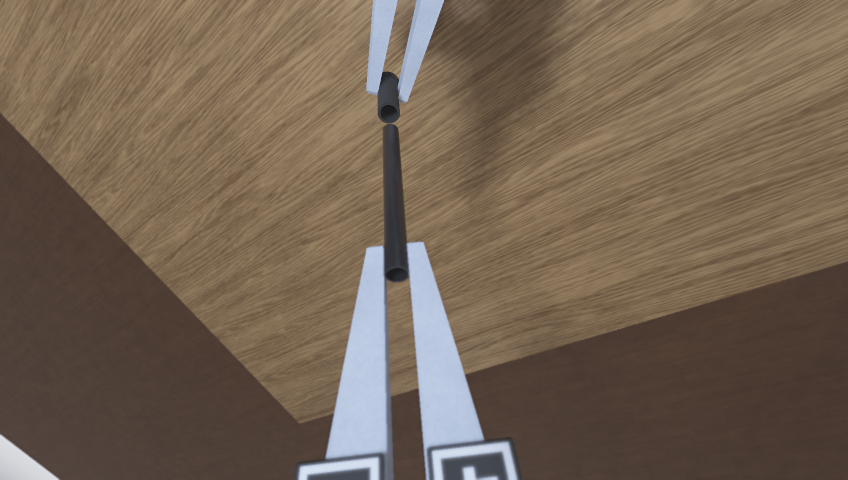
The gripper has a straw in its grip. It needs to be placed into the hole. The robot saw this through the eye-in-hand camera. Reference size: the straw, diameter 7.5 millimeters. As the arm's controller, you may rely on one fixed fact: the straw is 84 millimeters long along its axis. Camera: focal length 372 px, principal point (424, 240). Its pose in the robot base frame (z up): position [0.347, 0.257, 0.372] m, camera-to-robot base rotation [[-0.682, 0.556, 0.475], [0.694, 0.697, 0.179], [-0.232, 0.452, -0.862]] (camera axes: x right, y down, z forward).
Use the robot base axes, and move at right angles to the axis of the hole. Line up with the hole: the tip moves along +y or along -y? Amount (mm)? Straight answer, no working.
1.1 mm -y

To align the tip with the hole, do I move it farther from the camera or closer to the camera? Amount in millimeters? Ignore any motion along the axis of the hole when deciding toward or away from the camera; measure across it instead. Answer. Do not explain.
1.4 mm closer

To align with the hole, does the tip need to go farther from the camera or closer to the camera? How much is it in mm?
1.4 mm closer

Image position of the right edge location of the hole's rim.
(397, 112)

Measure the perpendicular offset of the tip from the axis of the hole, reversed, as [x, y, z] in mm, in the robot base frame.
[-0.8, -1.1, 0.5]

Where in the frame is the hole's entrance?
(388, 113)

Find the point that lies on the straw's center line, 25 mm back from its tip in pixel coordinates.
(391, 162)

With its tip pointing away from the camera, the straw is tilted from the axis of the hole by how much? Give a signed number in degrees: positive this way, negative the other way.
0

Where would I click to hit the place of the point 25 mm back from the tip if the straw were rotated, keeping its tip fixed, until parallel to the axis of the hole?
(392, 162)

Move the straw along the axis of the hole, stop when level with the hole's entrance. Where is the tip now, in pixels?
(389, 115)

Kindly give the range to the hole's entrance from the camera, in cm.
19.0 cm

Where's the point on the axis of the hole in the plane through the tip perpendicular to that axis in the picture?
(389, 128)

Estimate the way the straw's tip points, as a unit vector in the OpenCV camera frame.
[-0.09, -0.71, 0.70]

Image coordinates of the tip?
(390, 131)

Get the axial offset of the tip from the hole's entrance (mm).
14.8

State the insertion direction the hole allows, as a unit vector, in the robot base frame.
[0.00, -0.43, -0.90]
